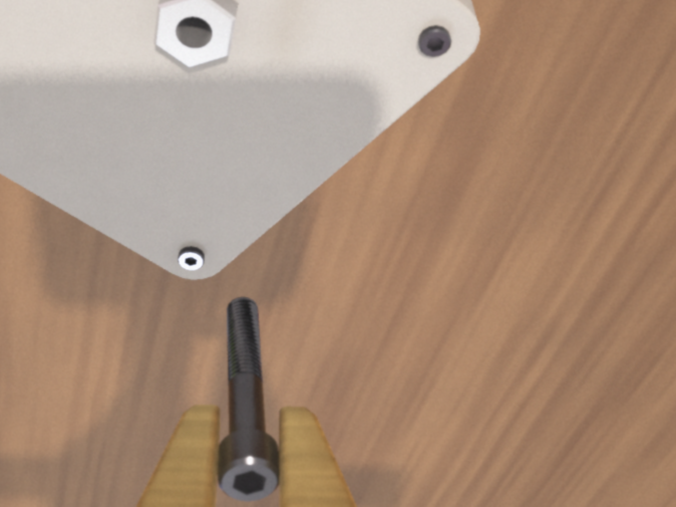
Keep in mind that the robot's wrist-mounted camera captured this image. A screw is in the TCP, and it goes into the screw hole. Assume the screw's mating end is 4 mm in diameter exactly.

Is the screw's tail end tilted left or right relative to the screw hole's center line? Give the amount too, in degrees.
4° right
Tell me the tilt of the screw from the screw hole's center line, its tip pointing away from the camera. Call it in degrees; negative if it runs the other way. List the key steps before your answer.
Tip at [242, 308]
20 mm back along its center line: [247, 434]
If it were straight, that would be at [231, 452]
The difference has a component of 17.1 px toward the camera
At about 5.58 px/mm, that's 17.1 / 5.58 = 3.1 mm
Its tail end leans asin(3.1 / 20) = 9° that way, so its tip points away from the camera
Answer: 9
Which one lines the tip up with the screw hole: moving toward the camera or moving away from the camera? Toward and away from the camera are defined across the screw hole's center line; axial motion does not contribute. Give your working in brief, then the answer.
Tip at [242, 308], screw hole at [193, 32]
Gap along the axis ≈ 17.5 mm
Pushed straight in, it lands at [249, 212]
Its miss has a component of 170.8 px away from the camera
Scale that way ≈ 6.16 px/mm
Offset = 170.8 / 6.16 = 27.7 mm
Answer: Toward
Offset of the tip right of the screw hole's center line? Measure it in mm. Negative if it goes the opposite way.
9.9
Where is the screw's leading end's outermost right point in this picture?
[258, 309]
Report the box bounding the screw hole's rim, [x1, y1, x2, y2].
[175, 16, 212, 48]
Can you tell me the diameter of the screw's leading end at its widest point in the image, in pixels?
32
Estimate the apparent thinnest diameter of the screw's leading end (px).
25
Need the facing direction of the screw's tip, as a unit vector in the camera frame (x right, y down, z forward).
[-0.05, -0.49, 0.87]
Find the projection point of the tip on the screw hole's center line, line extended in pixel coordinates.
[177, 119]
